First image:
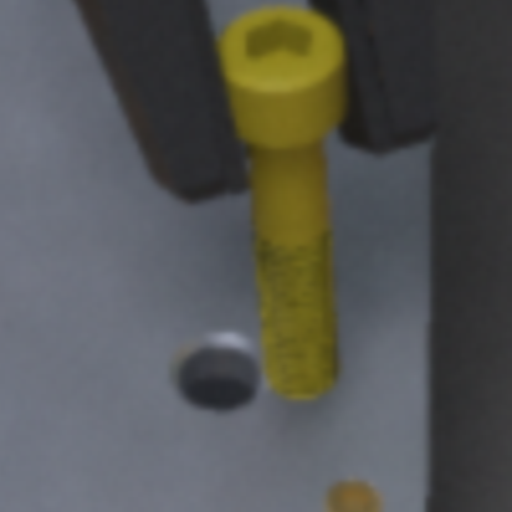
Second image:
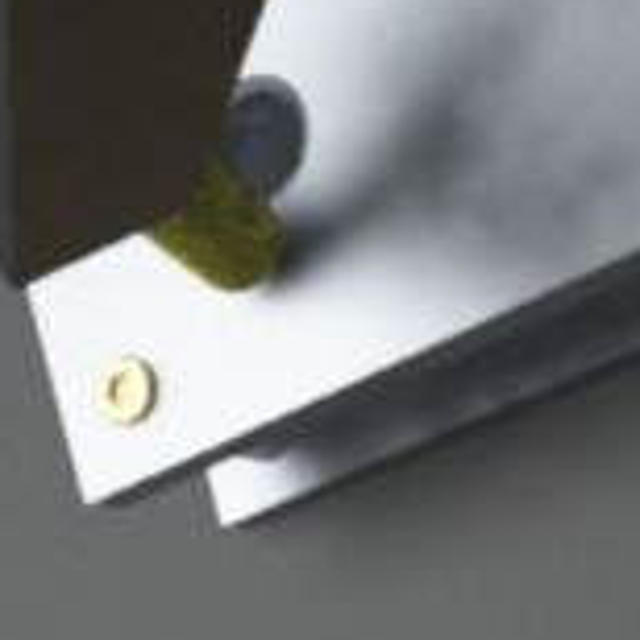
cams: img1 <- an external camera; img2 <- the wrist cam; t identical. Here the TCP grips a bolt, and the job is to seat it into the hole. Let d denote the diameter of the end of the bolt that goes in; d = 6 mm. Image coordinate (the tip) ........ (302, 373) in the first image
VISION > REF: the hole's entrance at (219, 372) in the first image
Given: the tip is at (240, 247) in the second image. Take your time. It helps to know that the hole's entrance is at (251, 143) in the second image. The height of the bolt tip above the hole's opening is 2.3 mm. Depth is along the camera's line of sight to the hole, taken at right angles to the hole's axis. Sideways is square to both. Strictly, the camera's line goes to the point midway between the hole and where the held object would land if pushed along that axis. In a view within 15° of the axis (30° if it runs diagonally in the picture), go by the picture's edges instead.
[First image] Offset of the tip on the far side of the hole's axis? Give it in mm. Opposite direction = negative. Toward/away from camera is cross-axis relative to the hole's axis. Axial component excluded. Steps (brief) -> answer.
The first image: tip at (302, 373), hole at (219, 372)
The second image: tip at (240, 247), hole at (251, 143)
Let g be the gap along the axis, d the offset away from the first image's camera, and s the offset to the right in the first image
s ≈ 6.4 mm
In the first image it looks 0.0 mm out along the axis: 0.62 g + 0.79 d - 0.02 s = 0.0
In the second image it looks -2.2 mm out along the axis: 0.53 g - 0.53 d - 0.66 s = -2.2
Solving: g = 2.2 mm, d = -1.6 mm
So: -1.6
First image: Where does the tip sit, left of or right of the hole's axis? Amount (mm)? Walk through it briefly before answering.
Tip at (302, 373), hole at (219, 372)
Gap along the axis ≈ 2.3 mm
Pushed straight in, it lands at (301, 391)
Its miss has a component of 82.5 px right
Scale that way ≈ 12.79 px/mm
Offset = 82.5 / 12.79 = 6.5 mm
So: 6.5 mm right
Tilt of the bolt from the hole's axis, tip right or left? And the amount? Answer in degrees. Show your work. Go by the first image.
Tip at (302, 373)
30 mm back along its center line: (281, 81)
If it were straight, that would be at (315, 110)
The difference has a component of 35.4 px left
At about 14.01 px/mm, that's 35.4 / 14.01 = 2.5 mm
Its tail end leans asin(2.5 / 30) = 5° that way, so its tip points right
So: 5 deg right
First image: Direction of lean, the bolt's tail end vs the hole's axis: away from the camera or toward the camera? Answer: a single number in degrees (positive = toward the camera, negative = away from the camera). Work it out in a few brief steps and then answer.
Tip at (302, 373)
30 mm back along its center line: (281, 81)
If it were straight, that would be at (315, 110)
The difference has a component of 30.0 px away from the camera
At about 10.26 px/mm, that's 30.0 / 10.26 = 2.9 mm
Its tail end leans asin(2.9 / 30) = 6° that way, so its tip points toward the camera
So: -6
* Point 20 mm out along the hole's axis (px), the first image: (223, 203)
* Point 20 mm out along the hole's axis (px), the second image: (73, 42)
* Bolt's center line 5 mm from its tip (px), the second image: (205, 218)
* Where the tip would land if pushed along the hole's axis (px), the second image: (257, 254)
